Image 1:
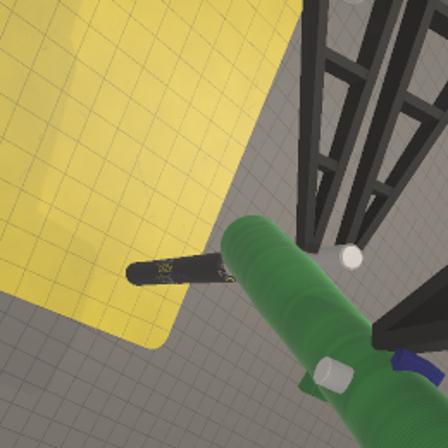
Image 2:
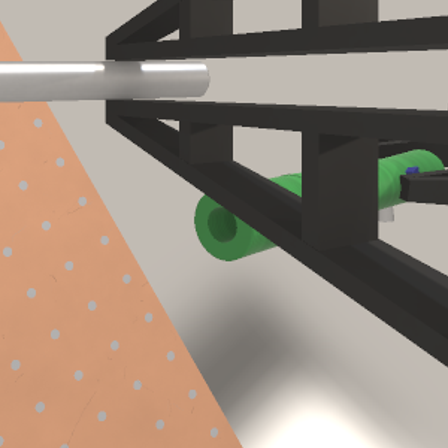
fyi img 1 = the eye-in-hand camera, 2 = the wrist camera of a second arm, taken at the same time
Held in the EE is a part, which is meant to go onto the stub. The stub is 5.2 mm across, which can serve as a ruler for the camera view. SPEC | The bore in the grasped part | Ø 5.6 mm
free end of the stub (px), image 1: (352, 257)
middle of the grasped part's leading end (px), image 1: (252, 247)
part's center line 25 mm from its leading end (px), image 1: (292, 293)
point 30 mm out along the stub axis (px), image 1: (435, 250)
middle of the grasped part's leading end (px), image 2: (222, 224)
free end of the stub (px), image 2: (201, 79)
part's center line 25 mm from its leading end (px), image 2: (301, 204)
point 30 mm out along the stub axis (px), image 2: (356, 76)
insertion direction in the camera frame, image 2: [-0.90, 0.01, -0.44]
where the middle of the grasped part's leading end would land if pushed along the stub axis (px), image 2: (178, 230)
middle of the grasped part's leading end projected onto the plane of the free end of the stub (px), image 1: (236, 249)

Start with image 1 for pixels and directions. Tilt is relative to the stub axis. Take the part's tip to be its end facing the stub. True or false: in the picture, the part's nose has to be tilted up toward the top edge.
False

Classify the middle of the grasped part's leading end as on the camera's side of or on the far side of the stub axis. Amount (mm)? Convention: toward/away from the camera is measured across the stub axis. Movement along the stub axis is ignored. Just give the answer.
23.7 mm to the camera's side

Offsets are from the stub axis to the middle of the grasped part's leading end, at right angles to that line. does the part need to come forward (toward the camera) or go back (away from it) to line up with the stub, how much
back, 23.7 mm

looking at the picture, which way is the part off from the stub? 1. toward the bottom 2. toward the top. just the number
2

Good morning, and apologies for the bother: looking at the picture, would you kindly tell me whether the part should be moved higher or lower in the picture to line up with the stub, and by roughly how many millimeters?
Lower, by 3.6 mm

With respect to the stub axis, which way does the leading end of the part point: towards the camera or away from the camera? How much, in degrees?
9° away

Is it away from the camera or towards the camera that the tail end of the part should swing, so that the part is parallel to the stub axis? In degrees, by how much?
9° away
